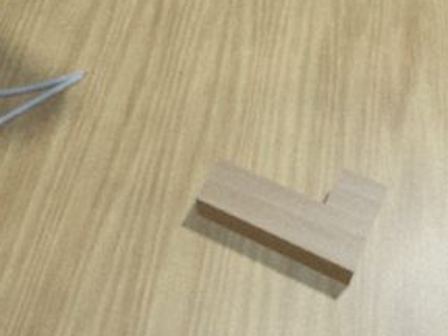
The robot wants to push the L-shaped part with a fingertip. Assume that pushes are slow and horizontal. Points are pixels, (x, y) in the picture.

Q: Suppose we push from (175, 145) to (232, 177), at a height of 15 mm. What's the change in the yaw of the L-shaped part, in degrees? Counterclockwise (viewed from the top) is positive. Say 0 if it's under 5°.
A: 0
